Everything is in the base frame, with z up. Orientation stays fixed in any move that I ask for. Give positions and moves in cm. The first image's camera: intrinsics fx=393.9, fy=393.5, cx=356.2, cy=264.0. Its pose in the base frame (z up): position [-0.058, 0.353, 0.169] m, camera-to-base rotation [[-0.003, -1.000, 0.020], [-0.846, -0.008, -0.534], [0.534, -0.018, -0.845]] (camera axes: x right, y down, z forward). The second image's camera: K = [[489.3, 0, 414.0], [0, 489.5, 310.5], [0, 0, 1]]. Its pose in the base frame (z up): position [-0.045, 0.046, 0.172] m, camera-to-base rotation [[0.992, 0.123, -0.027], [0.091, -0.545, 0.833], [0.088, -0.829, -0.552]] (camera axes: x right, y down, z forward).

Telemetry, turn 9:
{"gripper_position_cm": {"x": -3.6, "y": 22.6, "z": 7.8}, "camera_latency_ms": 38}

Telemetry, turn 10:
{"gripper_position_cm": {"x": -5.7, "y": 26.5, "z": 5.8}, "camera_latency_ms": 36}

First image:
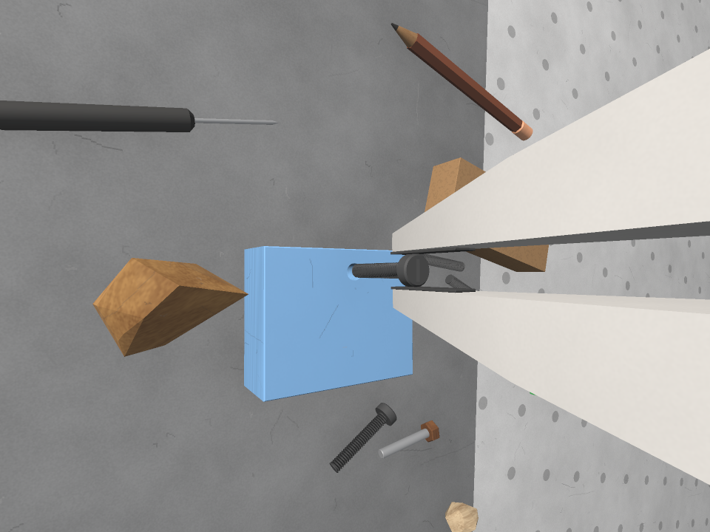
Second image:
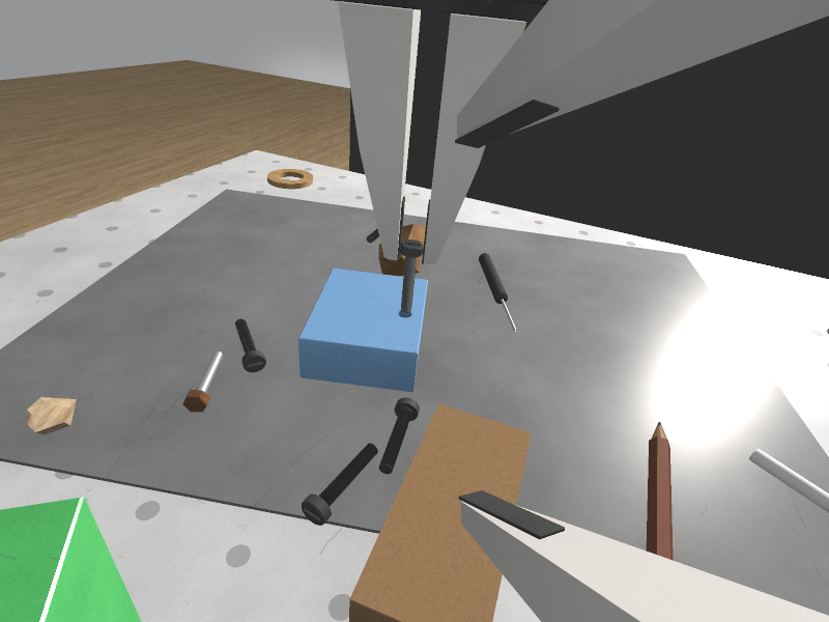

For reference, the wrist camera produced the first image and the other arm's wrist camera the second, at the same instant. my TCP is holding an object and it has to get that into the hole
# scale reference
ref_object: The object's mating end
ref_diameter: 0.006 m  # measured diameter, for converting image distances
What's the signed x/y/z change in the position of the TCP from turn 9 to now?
{"x": -2.1, "y": 3.9, "z": -2.0}

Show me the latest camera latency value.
36 ms

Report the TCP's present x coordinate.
-5.7

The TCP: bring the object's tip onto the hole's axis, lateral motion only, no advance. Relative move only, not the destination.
{"x": 0.0, "y": 0.0, "z": 0.0}

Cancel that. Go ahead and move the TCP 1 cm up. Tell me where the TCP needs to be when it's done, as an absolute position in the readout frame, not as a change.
{"x": -5.7, "y": 26.5, "z": 6.8}
